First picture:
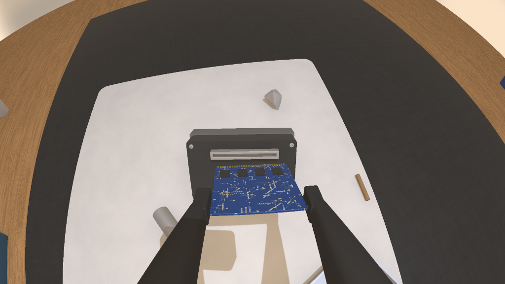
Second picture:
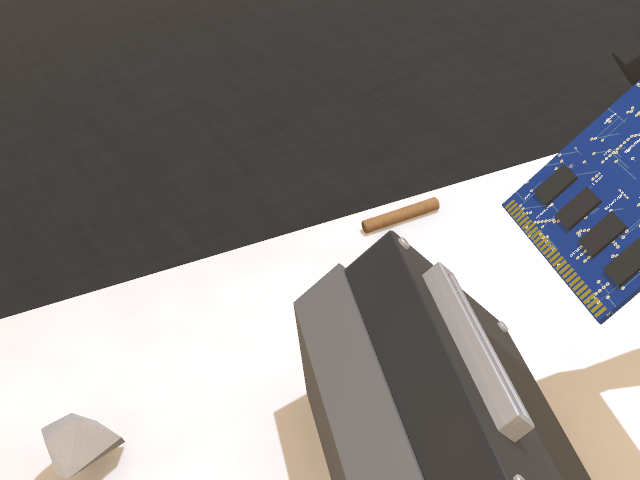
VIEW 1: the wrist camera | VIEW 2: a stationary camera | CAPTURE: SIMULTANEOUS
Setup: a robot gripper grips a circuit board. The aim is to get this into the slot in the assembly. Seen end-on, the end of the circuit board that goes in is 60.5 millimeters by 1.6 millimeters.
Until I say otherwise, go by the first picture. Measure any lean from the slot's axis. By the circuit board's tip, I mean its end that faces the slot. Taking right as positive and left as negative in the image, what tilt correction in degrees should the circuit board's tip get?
3.8°
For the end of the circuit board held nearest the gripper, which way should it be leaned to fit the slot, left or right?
left
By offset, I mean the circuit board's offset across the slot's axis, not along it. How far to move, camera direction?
2.0 mm away from the camera.
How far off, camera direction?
2.0 mm too close to the camera.
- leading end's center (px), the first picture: (251, 165)
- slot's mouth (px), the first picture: (244, 155)
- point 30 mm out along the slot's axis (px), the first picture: (243, 168)
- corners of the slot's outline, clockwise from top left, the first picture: (212, 154), (276, 153), (276, 156), (212, 157)
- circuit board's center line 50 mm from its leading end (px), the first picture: (256, 196)
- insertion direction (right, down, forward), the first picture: [-0.01, -0.32, 0.95]
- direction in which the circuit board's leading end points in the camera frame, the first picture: [-0.08, -0.32, 0.94]
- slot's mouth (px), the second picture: (483, 336)
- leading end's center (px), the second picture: (546, 259)
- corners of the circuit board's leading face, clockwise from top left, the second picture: (502, 206), (505, 209), (598, 322), (595, 319)
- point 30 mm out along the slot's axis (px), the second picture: (565, 271)
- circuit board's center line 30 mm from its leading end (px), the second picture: (629, 187)
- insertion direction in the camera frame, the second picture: [-0.72, 0.64, 0.27]
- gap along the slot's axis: 27.6 mm
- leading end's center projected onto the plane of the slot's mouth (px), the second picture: (471, 319)
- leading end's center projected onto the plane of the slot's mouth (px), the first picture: (251, 153)
